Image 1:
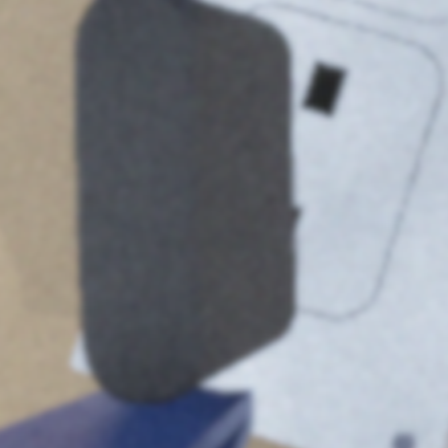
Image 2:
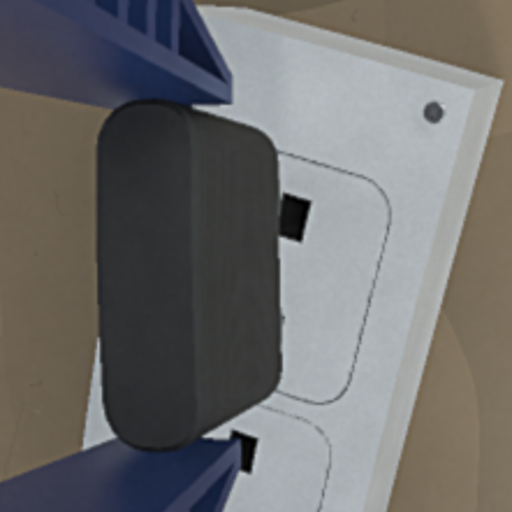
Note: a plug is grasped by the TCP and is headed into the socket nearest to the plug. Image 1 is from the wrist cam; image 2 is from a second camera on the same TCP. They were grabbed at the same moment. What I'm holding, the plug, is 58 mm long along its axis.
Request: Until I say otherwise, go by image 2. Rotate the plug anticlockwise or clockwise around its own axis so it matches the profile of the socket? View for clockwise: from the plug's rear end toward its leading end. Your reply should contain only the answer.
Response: Clockwise
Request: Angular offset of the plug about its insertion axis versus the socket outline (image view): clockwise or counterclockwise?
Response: counterclockwise
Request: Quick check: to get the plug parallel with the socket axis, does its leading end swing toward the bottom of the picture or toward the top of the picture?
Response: Up
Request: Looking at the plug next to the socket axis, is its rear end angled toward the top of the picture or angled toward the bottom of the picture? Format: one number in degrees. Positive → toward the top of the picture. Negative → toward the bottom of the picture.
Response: 10
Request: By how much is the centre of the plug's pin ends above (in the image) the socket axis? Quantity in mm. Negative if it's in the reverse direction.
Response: 4.0
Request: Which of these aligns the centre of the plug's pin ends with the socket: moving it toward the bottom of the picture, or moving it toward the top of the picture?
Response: Down
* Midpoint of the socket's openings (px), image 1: (301, 157)
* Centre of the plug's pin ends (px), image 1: (284, 177)
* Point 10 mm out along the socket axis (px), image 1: (287, 146)
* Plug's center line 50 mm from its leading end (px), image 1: (159, 193)
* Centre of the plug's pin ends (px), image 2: (270, 261)
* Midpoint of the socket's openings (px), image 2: (278, 275)
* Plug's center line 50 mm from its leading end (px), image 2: (167, 274)
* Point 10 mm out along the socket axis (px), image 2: (260, 288)
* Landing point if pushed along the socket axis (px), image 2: (282, 254)
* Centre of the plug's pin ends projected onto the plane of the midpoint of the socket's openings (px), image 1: (294, 183)
